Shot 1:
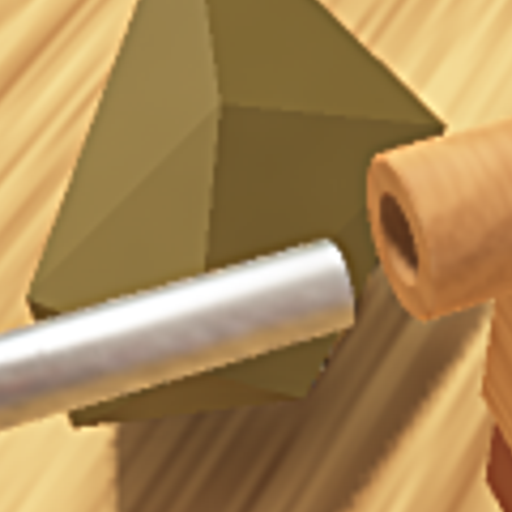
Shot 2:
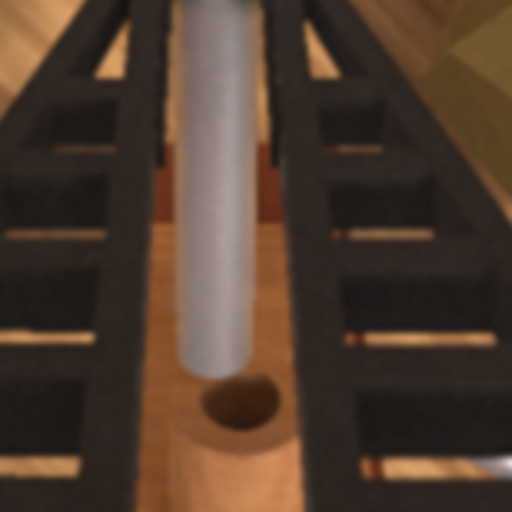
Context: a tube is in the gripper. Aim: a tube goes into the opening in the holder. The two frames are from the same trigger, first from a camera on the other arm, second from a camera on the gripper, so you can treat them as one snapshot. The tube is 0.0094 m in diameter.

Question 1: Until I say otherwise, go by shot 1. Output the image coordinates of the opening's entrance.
(398, 239)
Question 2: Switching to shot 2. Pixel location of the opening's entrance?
(240, 398)
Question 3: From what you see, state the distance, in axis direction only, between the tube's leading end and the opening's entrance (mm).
8 mm
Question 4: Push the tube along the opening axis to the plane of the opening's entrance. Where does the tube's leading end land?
(214, 399)
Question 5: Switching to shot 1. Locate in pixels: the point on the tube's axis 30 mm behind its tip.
(58, 365)
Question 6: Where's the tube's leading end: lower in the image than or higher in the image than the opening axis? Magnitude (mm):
lower, 2 mm
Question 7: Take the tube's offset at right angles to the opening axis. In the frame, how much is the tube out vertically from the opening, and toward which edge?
2 mm, toward the bottom edge
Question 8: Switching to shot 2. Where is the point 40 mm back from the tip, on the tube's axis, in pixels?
(215, 70)
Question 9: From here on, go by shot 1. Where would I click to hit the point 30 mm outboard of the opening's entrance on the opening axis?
(128, 323)
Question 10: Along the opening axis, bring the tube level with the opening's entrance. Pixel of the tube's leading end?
(411, 260)
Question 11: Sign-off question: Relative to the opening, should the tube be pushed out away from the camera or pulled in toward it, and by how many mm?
Out away from the camera, 2 mm
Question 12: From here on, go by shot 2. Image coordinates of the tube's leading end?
(214, 347)
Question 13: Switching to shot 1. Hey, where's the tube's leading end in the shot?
(337, 283)
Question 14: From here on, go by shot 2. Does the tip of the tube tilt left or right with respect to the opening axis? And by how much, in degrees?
left, 1 degree
